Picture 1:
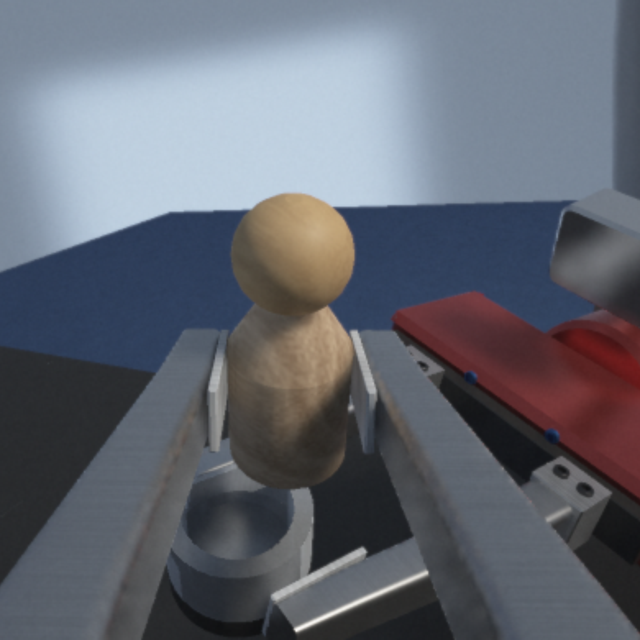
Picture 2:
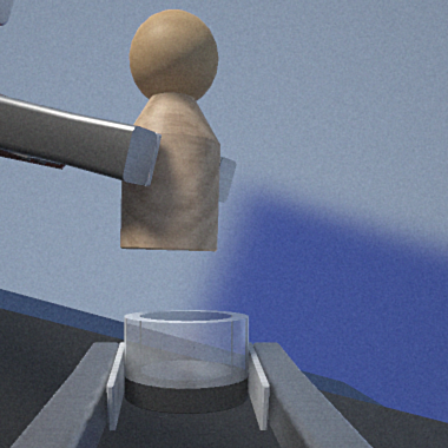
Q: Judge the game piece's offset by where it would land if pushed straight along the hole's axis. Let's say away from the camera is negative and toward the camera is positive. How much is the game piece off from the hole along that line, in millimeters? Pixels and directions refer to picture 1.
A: -2.0 mm
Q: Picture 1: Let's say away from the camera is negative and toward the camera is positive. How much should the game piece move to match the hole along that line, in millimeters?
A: +2.0 mm
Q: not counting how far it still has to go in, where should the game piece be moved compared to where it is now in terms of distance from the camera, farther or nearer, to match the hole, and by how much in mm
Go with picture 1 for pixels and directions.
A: nearer, 2.0 mm
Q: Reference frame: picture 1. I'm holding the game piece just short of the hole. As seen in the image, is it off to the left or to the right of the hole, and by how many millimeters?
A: To the right, 12.0 mm
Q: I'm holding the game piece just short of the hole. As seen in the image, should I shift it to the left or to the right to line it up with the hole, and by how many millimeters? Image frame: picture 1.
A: To the left, 12.0 mm
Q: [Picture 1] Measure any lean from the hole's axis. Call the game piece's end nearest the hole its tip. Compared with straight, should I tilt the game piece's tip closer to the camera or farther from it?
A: Farther from the camera.
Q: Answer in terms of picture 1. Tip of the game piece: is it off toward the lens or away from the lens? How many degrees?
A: Toward the lens, 2.3°
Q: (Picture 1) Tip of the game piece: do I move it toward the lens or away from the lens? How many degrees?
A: Away from the lens, 2.3°
